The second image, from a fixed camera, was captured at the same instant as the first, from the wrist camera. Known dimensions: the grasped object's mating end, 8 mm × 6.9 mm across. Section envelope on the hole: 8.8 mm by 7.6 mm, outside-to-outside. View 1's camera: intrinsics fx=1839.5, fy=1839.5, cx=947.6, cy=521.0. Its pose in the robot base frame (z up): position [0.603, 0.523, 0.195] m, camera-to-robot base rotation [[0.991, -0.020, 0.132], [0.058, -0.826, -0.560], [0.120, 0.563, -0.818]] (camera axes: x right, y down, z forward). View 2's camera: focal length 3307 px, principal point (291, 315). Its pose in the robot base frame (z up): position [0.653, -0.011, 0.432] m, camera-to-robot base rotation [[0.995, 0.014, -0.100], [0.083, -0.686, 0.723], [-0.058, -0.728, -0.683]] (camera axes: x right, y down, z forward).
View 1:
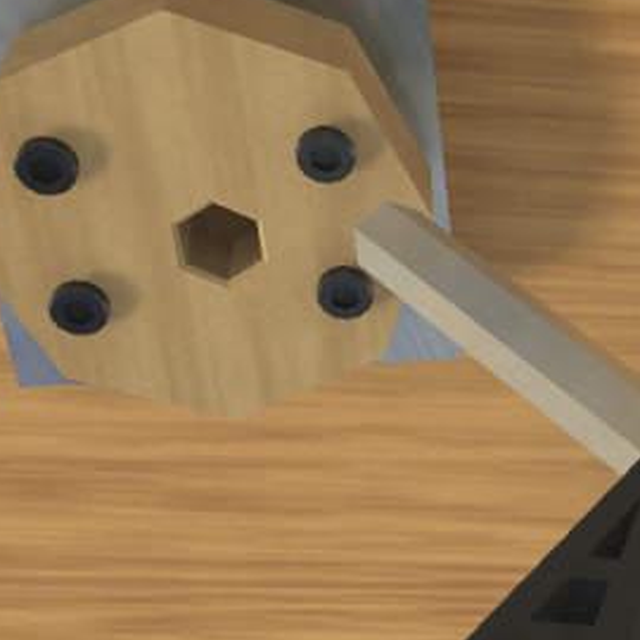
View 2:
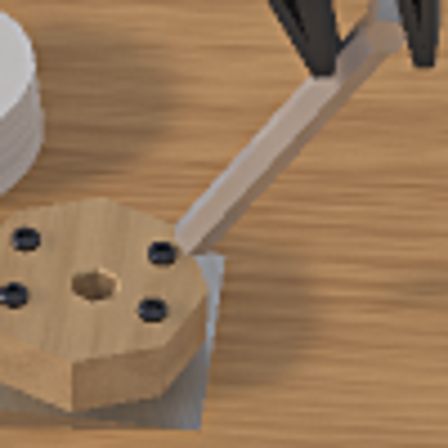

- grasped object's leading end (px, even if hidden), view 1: (385, 235)
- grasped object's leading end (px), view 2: (189, 241)
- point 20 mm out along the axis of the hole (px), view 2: (97, 204)
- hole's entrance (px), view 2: (95, 284)
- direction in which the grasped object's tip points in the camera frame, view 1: [-0.68, -0.48, 0.56]
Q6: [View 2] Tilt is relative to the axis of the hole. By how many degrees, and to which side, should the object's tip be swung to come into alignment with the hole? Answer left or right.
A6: 29 degrees, right
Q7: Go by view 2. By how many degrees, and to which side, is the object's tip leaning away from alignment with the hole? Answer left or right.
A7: 29 degrees, left
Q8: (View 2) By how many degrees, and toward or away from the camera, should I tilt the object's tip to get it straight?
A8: 5 degrees, toward the camera.
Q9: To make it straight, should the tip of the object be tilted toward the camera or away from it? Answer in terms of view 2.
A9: The tip should be tilted 5° toward the camera.
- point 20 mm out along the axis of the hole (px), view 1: (205, 337)
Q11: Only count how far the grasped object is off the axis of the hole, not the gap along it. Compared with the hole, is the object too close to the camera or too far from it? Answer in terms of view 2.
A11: Too far
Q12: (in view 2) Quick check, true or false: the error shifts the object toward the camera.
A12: False
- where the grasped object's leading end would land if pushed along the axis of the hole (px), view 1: (385, 196)
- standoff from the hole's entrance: 9.2 mm
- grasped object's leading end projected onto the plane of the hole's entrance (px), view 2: (186, 277)
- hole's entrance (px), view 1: (220, 244)
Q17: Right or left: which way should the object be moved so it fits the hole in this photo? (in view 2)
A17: left
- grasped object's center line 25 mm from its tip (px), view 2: (260, 163)
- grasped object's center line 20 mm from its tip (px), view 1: (494, 318)
